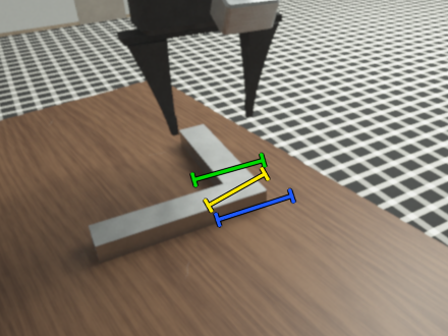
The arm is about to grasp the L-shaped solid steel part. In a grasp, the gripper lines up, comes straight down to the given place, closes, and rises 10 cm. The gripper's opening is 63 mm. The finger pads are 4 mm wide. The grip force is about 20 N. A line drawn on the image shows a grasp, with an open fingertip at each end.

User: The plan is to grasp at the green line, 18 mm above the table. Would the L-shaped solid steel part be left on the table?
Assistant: Yes
